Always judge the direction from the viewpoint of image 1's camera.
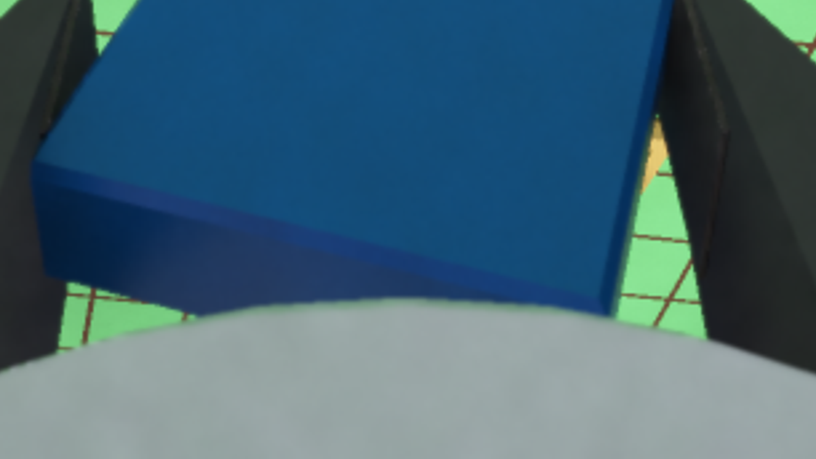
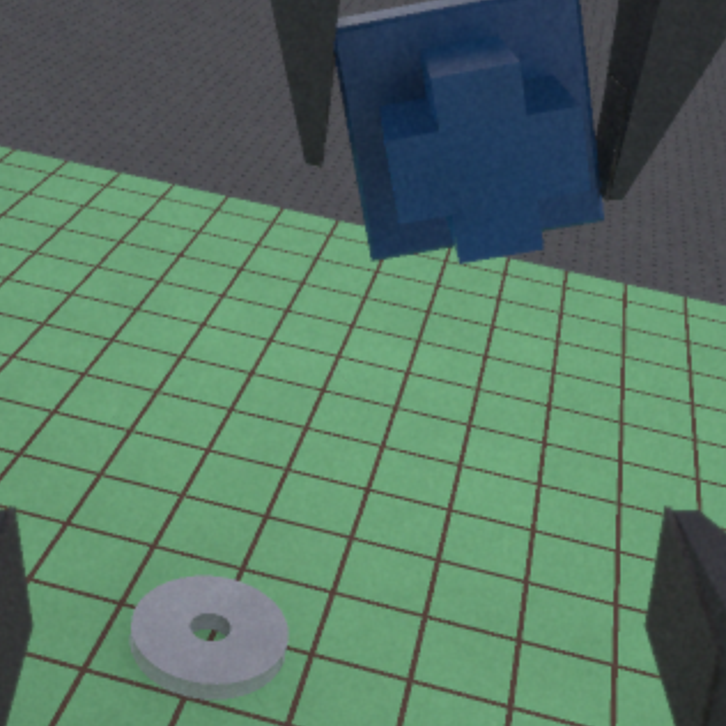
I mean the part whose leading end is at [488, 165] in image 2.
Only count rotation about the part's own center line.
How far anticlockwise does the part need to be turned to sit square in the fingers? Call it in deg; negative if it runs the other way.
17
